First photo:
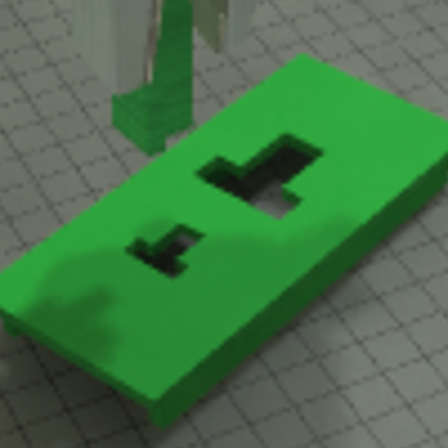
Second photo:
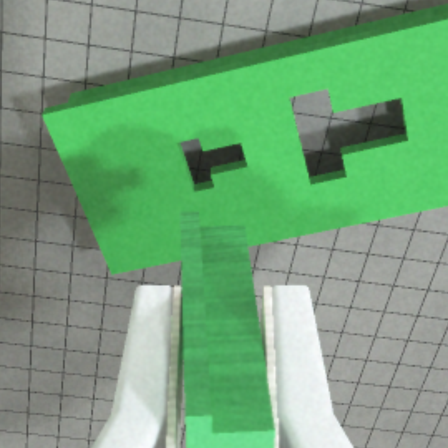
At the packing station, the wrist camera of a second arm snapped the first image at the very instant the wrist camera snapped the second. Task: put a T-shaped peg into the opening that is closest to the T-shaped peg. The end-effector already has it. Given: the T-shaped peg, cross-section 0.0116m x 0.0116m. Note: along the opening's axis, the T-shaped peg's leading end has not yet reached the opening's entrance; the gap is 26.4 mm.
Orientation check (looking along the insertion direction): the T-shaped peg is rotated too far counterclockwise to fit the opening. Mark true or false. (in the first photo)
False

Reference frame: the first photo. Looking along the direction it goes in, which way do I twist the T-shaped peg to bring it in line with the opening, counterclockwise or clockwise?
Twist it 15° counterclockwise.

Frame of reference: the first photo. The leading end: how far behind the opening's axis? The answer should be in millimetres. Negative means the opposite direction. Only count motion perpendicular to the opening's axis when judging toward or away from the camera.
1

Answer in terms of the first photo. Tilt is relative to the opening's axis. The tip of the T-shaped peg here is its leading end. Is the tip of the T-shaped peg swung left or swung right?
It's swung left.

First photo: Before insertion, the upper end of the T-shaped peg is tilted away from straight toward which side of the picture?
Right

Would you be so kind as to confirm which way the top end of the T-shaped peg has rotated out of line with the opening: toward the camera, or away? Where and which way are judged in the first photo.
Away

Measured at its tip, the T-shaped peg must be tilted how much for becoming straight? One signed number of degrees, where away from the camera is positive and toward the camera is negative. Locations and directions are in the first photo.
+3°
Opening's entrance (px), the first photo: (170, 246)
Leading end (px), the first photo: (158, 131)
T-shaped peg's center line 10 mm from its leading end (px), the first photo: (156, 82)
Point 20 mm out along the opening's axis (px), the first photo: (164, 162)
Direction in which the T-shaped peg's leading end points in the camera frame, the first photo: [-0.03, 0.74, 0.67]
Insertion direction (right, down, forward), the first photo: [0.00, 0.70, 0.71]
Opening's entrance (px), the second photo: (214, 161)
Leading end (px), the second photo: (212, 236)
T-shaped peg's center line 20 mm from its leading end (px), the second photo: (219, 310)
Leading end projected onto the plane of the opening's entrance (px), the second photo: (214, 158)
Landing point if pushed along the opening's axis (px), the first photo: (167, 245)
